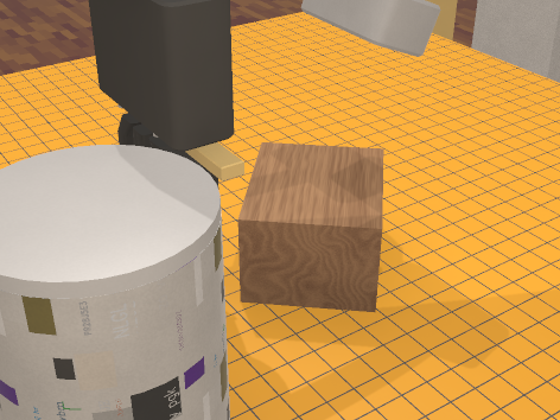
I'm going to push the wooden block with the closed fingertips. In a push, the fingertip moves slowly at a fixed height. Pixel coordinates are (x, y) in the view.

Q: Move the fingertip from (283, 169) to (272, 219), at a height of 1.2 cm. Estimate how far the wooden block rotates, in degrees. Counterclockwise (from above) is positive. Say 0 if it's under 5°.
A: 30
